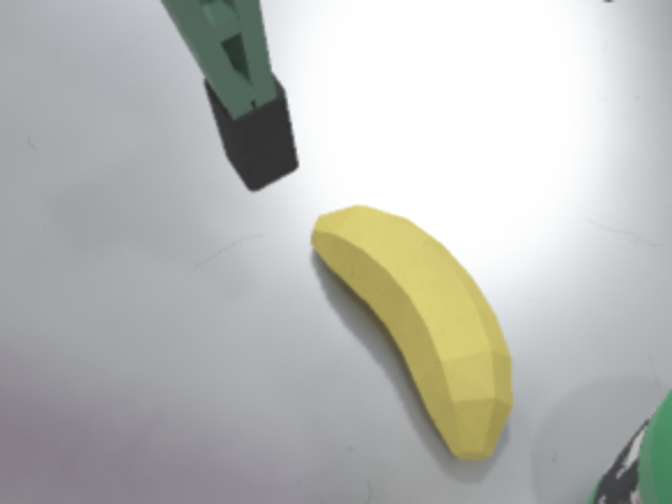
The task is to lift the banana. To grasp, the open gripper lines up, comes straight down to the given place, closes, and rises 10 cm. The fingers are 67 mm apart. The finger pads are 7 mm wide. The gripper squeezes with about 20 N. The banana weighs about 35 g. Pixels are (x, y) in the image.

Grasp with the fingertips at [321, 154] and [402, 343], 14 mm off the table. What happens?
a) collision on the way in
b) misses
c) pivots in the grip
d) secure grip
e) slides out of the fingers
a
